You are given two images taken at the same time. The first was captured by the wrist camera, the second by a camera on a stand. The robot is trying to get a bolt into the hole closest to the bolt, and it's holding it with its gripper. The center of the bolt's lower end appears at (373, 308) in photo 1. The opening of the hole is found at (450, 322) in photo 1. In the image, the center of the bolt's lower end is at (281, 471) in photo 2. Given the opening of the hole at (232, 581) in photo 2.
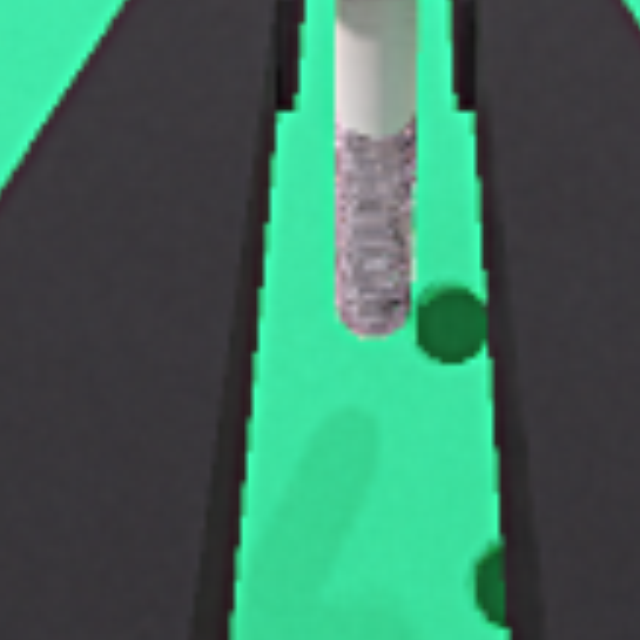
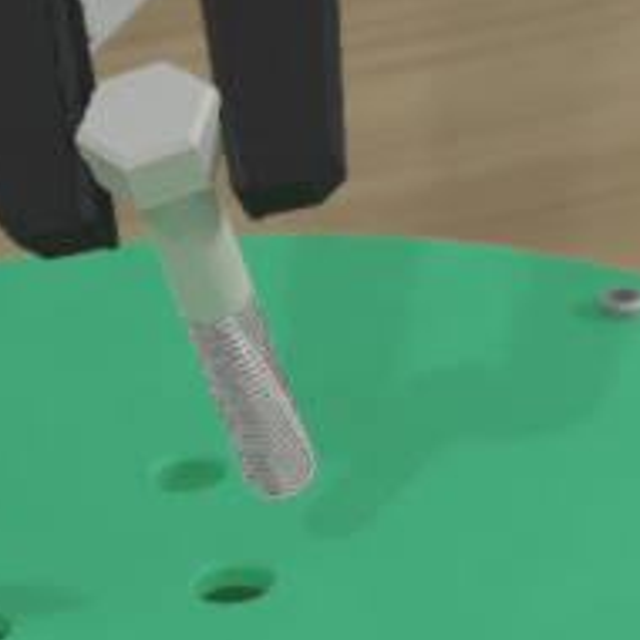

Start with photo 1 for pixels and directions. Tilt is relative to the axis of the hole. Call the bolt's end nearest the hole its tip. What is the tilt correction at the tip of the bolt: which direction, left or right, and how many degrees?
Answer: Right, 9.0°
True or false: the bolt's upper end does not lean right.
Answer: false
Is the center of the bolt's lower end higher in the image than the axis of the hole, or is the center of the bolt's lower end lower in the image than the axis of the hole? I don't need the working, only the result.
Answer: lower
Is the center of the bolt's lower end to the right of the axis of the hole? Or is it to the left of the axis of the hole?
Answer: left
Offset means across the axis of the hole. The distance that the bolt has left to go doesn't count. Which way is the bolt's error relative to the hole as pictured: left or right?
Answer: Left
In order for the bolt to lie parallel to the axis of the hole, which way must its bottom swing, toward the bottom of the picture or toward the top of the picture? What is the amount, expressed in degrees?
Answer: 23.7° up
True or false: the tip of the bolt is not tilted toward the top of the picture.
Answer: True
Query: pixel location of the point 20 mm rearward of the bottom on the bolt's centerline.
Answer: (375, 134)
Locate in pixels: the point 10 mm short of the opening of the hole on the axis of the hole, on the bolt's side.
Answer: (433, 293)
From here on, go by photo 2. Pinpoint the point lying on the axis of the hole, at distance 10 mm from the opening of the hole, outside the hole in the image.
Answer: (223, 476)
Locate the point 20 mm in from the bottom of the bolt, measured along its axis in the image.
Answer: (223, 319)
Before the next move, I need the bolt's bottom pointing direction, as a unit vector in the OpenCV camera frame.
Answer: [0.14, 0.62, 0.77]
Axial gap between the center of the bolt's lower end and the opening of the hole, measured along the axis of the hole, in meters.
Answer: 0.010 m
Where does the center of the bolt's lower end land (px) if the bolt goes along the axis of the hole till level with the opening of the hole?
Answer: (288, 572)
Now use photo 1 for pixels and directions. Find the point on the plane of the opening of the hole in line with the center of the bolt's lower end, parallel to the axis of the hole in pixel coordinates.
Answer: (393, 335)
